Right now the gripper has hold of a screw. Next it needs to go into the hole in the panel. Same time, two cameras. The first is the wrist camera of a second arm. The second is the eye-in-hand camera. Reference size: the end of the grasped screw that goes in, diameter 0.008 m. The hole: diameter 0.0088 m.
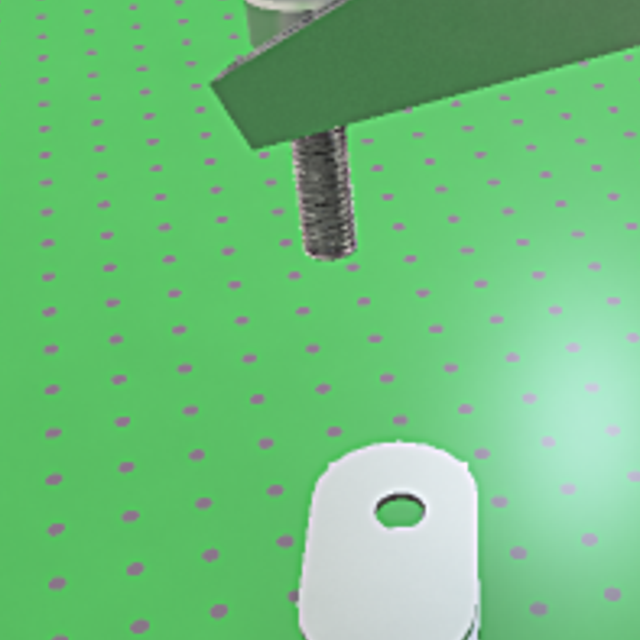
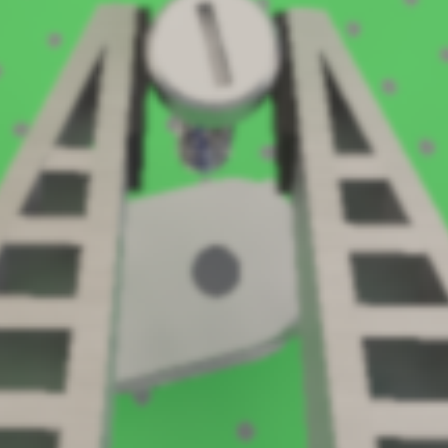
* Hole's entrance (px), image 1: x=400, y=510
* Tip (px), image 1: x=330, y=249
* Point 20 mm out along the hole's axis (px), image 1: x=394, y=425
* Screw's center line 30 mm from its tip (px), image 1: x=309, y=51
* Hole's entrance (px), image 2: x=216, y=271
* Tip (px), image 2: x=203, y=146
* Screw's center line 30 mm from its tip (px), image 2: x=211, y=71
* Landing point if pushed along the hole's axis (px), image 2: x=221, y=221
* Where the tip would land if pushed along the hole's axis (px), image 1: x=355, y=498

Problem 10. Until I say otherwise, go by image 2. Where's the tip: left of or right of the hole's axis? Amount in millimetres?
Right, 1.1 mm

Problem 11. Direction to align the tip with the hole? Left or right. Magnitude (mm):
Left, 1.1 mm

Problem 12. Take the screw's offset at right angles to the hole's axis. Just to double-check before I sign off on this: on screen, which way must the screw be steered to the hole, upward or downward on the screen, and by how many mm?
Downward, 8.3 mm

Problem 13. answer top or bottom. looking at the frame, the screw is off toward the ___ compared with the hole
top

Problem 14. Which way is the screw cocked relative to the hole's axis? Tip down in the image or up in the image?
Down

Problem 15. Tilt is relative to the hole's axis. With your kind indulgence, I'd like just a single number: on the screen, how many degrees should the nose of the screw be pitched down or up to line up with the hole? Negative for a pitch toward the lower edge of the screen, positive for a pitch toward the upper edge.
+3°

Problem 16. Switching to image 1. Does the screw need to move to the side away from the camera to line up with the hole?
No

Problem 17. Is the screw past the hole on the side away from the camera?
Yes

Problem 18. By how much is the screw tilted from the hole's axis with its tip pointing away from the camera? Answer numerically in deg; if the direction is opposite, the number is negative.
-6

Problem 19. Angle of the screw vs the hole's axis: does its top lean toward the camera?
No
